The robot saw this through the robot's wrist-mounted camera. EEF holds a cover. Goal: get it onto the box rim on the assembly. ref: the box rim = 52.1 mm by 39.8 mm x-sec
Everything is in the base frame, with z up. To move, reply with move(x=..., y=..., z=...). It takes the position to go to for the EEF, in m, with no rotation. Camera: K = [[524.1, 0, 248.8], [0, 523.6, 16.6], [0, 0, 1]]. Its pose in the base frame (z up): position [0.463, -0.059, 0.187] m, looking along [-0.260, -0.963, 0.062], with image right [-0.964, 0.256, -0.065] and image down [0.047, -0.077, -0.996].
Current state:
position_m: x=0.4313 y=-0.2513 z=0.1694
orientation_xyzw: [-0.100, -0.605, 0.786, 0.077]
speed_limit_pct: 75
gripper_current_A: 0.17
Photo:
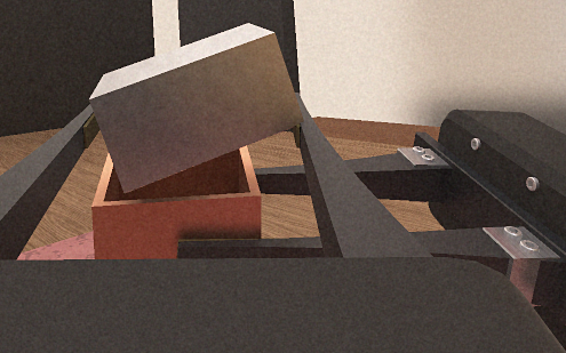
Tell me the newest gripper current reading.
0.17 A
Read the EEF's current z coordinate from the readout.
0.1694 m
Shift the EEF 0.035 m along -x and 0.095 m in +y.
move(x=0.3963, y=-0.1563, z=0.1694)
